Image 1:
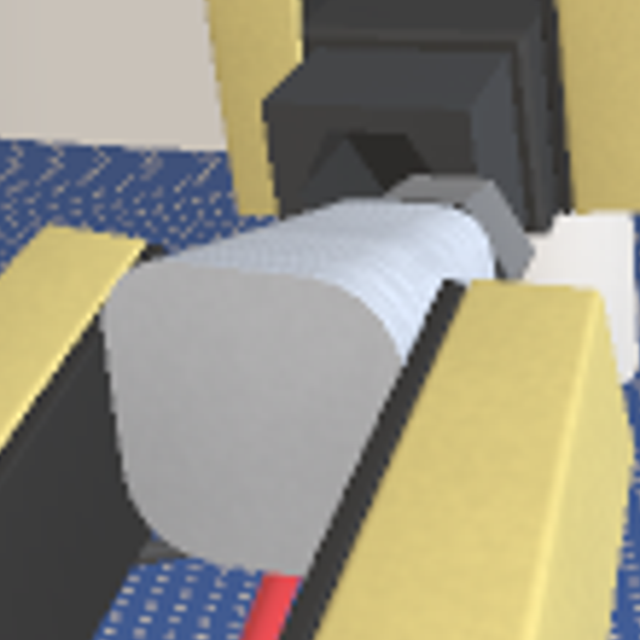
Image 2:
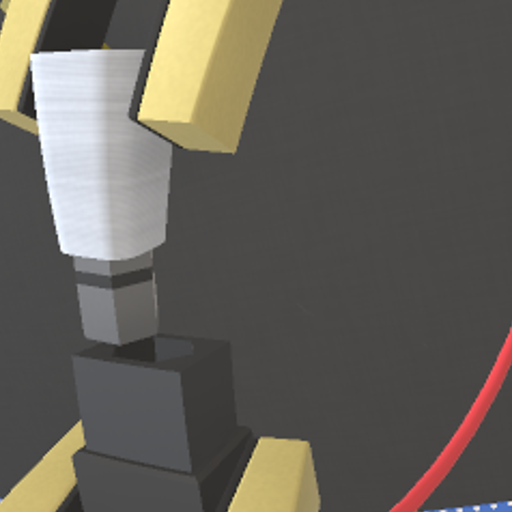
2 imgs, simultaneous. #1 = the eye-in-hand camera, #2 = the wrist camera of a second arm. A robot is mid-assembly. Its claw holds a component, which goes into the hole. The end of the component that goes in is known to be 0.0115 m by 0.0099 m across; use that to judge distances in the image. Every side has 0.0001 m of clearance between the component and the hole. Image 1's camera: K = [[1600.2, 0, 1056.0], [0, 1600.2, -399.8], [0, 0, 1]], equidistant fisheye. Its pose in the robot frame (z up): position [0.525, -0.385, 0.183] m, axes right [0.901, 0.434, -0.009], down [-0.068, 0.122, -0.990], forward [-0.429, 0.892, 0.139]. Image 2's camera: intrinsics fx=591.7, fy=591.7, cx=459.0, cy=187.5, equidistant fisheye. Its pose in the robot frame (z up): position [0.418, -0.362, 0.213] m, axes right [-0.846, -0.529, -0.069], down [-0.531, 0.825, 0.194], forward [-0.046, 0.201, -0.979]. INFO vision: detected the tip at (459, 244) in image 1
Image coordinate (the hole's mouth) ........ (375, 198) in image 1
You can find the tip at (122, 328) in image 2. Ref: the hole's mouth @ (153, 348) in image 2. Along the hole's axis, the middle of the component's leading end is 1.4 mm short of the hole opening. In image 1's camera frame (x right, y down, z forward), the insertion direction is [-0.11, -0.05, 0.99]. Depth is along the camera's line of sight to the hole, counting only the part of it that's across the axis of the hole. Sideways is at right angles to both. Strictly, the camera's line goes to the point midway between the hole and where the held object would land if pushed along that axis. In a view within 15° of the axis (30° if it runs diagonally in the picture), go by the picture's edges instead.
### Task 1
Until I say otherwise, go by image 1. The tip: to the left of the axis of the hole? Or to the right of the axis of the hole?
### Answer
right
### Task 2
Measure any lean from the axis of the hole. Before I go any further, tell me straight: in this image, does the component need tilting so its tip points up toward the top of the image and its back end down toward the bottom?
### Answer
Yes
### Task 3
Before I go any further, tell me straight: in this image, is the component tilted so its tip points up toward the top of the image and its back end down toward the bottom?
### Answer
No
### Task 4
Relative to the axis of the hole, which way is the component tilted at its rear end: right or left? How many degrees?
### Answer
left, 3 deg
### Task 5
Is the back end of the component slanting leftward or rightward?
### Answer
It slants leftward.
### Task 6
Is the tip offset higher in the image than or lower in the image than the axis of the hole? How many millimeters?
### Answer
lower, 2.5 mm
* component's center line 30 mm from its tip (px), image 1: (294, 393)
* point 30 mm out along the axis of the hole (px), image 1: (224, 411)
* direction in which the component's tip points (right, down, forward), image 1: [-0.06, 0.11, 0.99]
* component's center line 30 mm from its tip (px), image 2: (107, 94)
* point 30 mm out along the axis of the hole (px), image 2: (148, 103)
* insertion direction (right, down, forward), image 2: [-0.01, 1.00, 0.01]
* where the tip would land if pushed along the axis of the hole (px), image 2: (123, 338)
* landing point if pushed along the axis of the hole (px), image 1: (464, 235)
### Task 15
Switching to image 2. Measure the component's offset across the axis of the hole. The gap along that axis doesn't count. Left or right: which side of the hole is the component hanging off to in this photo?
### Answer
left
